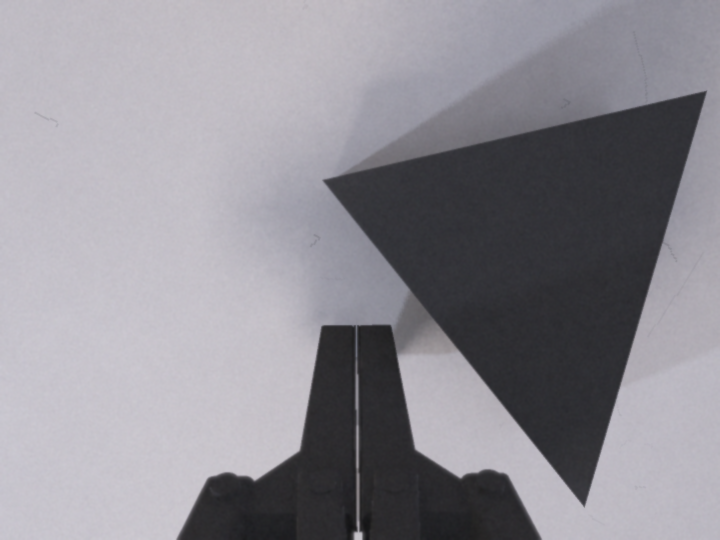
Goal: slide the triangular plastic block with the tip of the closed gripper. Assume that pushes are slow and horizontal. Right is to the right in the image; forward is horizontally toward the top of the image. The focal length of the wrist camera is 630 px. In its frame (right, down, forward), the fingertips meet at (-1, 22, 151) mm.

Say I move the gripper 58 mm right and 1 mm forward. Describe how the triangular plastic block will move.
It slides, and turns counterclockwise by about 40° (seen from above).

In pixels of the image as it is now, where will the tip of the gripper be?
(599, 357)

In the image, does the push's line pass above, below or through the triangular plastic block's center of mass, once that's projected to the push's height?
Below it
